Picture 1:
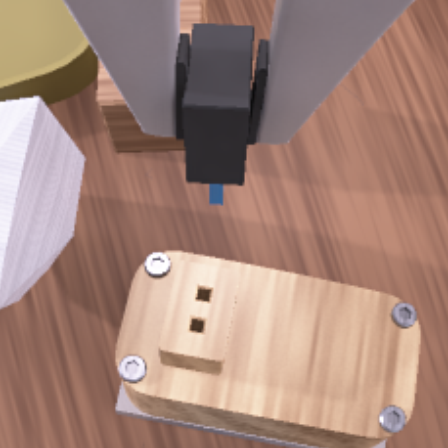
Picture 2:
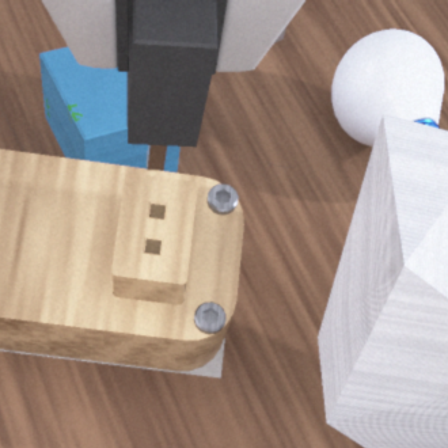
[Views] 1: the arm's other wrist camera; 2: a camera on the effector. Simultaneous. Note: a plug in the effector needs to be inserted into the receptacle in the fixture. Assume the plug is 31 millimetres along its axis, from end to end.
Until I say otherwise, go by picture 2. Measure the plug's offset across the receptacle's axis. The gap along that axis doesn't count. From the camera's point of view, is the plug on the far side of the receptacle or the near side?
The near side

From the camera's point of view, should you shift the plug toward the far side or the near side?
The far side

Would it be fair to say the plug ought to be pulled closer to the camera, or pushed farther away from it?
pushed

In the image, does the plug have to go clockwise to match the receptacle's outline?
Yes.

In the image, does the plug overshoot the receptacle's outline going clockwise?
No.

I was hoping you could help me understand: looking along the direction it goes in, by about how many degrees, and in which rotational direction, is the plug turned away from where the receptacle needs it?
7° counterclockwise

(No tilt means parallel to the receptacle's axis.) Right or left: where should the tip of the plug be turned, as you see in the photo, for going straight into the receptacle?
right

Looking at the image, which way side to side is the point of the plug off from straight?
Left

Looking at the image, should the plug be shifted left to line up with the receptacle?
No

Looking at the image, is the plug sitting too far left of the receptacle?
Yes
